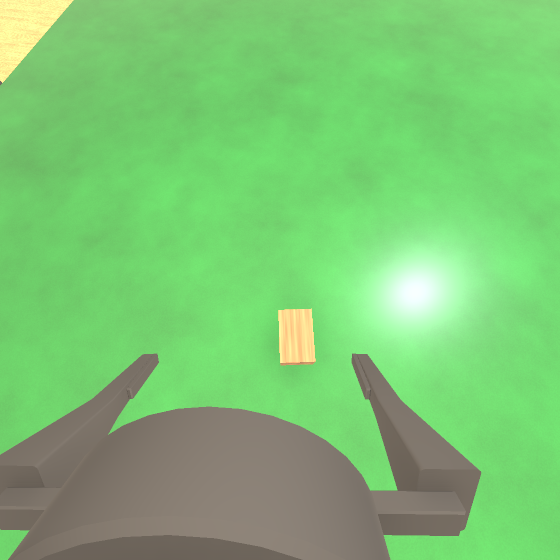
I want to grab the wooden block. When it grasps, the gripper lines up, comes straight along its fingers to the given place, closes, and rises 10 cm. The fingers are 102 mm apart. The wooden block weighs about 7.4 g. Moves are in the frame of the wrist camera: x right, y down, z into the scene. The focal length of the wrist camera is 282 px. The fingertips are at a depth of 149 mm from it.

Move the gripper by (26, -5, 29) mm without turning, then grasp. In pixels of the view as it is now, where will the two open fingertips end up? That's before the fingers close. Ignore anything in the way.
(218, 337) and (380, 337)

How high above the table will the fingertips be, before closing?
14 mm

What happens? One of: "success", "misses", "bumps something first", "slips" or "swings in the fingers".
success

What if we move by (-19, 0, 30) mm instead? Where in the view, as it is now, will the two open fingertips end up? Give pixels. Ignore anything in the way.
(148, 344) and (308, 344)

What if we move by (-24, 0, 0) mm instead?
(112, 357) and (305, 357)

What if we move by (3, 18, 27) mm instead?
(181, 374) and (345, 374)
